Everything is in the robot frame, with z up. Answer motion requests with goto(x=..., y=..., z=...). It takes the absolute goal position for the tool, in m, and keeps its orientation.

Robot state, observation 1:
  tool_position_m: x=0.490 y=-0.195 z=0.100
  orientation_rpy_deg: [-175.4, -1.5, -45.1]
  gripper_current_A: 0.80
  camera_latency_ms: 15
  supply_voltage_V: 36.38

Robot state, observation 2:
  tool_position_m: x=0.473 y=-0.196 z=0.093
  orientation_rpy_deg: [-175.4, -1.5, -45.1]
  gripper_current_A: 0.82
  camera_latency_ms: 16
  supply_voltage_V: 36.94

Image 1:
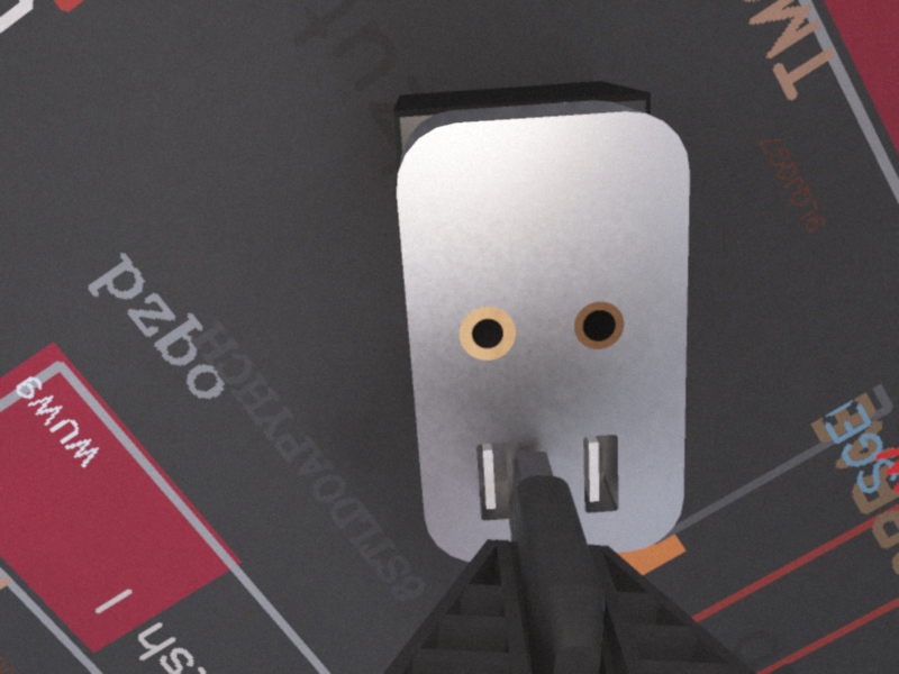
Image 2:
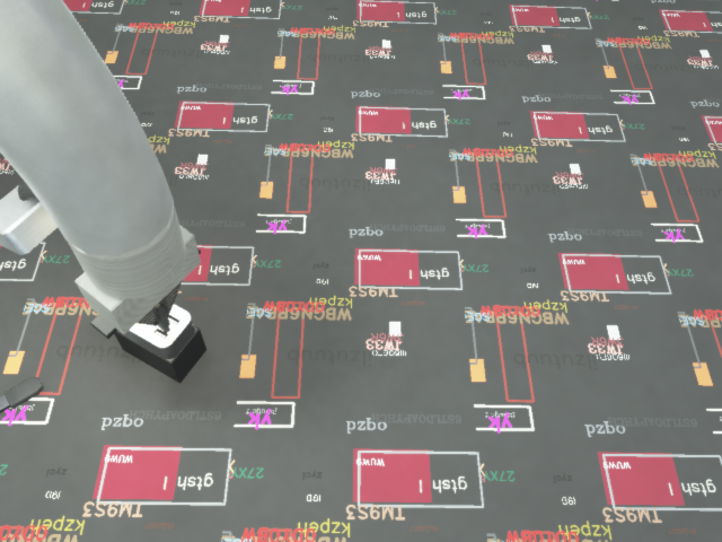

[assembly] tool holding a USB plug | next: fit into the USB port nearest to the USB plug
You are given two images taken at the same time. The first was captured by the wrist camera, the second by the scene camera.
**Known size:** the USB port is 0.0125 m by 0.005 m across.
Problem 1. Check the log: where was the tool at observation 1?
x=0.490 y=-0.195 z=0.100

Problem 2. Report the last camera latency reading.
16 ms
